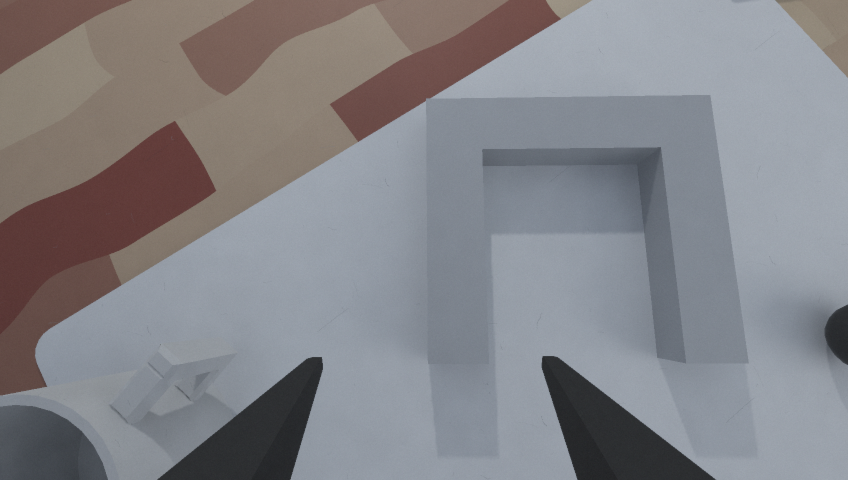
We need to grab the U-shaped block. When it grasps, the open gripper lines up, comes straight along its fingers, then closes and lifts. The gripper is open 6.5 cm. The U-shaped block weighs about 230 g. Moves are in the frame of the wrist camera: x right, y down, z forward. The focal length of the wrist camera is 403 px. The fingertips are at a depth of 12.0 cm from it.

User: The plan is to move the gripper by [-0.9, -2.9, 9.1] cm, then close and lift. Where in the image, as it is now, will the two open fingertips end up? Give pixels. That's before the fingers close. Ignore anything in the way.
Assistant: [349, 253] and [474, 252]

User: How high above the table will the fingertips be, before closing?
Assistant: 1.5 cm

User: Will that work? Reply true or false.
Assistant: false

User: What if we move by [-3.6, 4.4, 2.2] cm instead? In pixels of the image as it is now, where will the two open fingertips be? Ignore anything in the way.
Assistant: [234, 470] and [419, 469]

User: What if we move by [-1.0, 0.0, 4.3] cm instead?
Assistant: [325, 329] and [486, 328]

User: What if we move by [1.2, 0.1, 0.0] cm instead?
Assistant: [363, 366] and [583, 365]
